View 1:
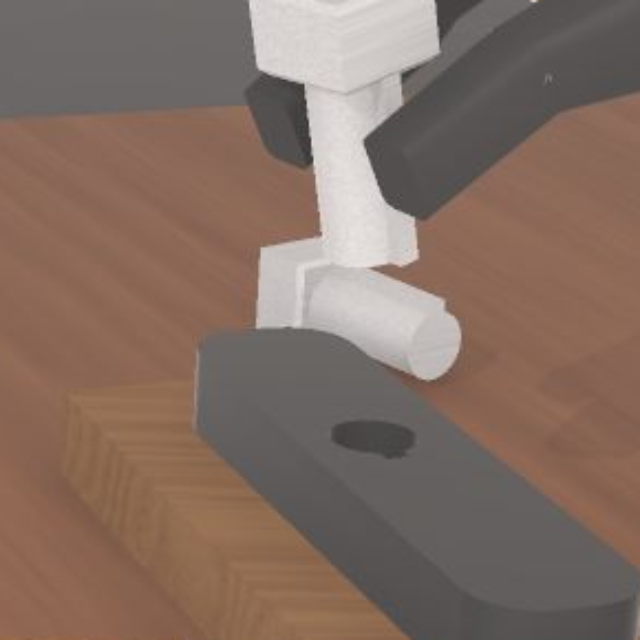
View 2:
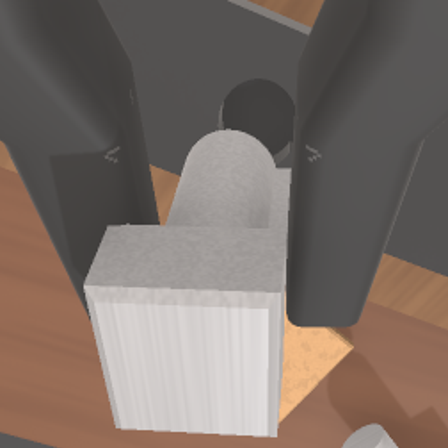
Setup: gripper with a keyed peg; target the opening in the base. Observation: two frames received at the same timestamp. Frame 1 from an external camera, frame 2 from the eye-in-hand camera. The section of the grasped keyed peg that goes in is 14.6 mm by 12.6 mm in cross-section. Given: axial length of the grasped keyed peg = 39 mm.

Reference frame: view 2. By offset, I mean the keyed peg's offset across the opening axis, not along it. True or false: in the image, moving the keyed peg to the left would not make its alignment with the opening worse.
False
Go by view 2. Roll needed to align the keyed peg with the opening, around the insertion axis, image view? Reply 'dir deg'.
cw 19
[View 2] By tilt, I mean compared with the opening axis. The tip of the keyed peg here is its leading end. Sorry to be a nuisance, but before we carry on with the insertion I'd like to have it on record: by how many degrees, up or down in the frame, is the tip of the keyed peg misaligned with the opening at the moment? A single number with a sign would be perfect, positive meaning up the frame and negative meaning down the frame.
+11°
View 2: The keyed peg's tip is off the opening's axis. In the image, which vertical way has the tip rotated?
Up
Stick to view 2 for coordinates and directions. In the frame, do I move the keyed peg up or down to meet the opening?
up
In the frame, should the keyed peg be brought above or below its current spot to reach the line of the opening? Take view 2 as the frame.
Above
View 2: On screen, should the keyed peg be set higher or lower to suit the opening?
higher
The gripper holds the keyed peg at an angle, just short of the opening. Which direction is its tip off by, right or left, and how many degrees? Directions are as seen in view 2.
Right, 2 degrees
